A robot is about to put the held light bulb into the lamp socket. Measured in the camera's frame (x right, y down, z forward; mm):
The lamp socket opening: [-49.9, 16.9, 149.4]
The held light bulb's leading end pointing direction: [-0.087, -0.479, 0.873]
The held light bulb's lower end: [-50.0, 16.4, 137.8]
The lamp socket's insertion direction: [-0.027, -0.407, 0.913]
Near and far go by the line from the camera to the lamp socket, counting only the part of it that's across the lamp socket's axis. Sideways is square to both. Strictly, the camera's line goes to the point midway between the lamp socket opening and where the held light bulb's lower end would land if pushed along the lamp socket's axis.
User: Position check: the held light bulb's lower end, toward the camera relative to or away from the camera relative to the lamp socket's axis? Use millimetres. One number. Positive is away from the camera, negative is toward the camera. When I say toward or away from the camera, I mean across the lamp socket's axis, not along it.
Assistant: -4.2

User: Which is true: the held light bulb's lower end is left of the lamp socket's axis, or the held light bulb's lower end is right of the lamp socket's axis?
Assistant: Left

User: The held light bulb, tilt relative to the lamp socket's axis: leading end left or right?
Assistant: Left

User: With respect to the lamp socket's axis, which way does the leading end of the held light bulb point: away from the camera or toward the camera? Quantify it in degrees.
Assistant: Toward, 2°
